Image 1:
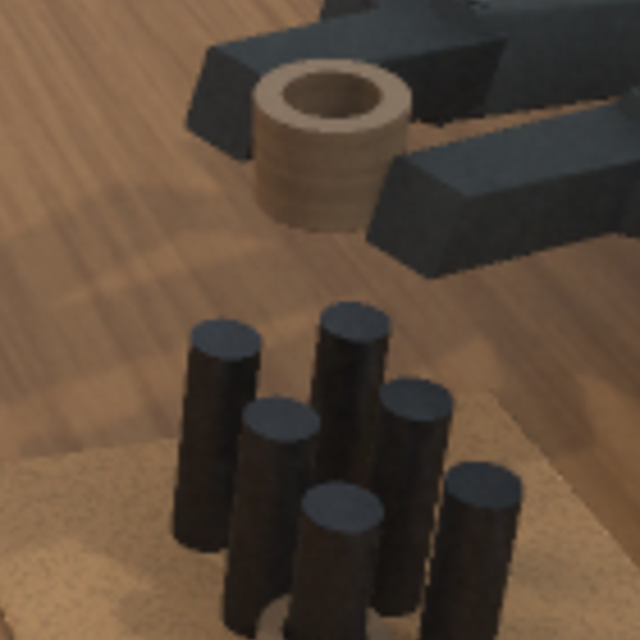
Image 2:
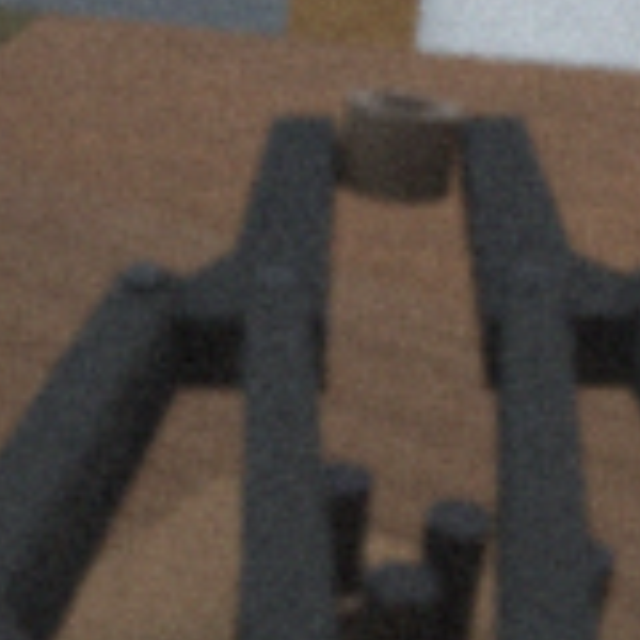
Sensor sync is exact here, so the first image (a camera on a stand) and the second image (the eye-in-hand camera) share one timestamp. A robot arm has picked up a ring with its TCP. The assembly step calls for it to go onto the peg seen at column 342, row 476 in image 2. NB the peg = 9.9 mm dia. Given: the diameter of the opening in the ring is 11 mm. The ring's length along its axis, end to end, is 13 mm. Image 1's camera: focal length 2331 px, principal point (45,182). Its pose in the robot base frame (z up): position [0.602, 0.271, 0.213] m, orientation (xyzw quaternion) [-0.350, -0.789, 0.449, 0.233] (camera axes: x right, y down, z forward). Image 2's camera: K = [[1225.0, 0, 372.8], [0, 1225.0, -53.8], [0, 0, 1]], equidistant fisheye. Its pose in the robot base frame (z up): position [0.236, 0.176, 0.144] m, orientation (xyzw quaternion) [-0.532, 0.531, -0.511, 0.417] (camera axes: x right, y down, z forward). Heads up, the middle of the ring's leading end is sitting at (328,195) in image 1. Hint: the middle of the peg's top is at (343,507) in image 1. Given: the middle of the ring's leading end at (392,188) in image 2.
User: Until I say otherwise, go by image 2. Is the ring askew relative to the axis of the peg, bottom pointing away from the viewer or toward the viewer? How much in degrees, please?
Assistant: Toward, 4.1°

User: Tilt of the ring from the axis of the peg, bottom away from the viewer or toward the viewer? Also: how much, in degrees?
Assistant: Toward, 4.1°

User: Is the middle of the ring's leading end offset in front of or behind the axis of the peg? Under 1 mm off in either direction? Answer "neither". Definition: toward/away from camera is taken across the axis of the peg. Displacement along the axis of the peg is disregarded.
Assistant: Behind

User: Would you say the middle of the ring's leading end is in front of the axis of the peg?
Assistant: No

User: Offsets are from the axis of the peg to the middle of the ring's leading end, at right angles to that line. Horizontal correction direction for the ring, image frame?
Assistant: left
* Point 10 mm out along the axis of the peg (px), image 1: (352,440)
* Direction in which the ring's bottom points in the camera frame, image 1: [0.03, 0.86, 0.50]
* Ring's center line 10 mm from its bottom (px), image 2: (402,121)
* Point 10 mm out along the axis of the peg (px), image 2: (348,421)
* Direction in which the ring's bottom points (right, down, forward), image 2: [-0.15, 0.99, 0.06]
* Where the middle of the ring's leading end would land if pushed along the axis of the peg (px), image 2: (361,454)
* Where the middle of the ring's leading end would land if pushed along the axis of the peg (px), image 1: (286,519)

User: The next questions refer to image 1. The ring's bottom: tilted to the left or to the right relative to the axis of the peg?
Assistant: Right

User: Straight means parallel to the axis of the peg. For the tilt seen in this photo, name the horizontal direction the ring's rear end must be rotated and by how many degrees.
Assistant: Right, 4.4°
